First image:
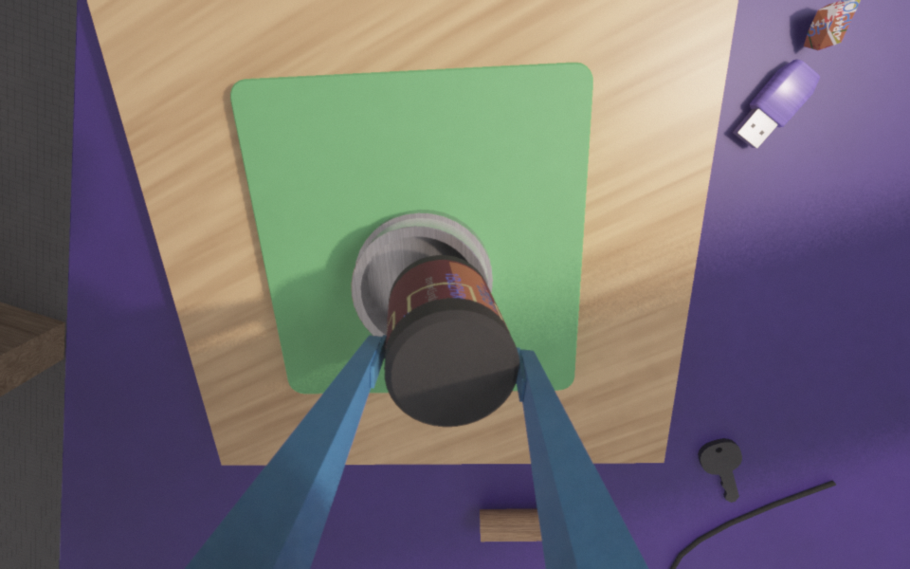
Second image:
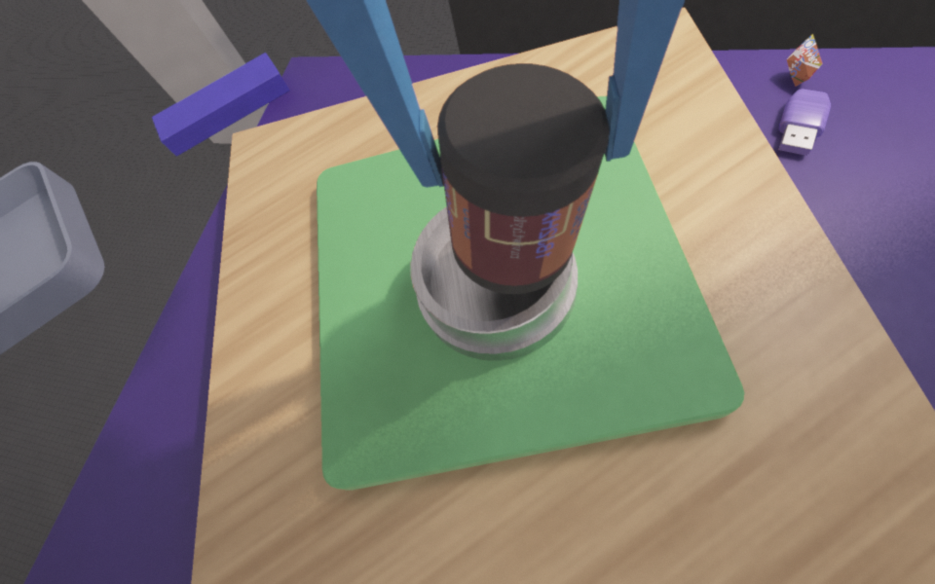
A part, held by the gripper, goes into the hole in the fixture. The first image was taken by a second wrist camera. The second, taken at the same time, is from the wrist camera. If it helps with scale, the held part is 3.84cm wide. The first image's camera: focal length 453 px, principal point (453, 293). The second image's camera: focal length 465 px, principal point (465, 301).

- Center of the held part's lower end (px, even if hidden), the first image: (439, 301)
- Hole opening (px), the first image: (419, 294)
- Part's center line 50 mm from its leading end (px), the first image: (452, 372)
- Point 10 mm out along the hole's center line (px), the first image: (416, 304)
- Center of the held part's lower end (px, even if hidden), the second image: (511, 243)
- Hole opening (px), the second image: (488, 256)
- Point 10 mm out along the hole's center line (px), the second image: (484, 240)
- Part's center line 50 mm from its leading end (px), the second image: (522, 123)
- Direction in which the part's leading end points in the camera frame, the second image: [0.04, 0.42, 0.90]
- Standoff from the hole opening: 5.9 mm
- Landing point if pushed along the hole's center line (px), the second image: (513, 252)
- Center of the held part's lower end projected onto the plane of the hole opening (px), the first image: (440, 295)

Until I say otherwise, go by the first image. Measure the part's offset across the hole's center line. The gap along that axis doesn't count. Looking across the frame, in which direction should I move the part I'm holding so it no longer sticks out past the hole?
To the left.

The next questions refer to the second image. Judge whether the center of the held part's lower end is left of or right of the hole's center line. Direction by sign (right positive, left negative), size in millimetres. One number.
8.2

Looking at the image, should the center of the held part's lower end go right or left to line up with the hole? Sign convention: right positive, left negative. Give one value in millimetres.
-8.2

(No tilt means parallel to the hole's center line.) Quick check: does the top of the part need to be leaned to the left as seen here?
Yes.

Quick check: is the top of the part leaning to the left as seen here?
No.
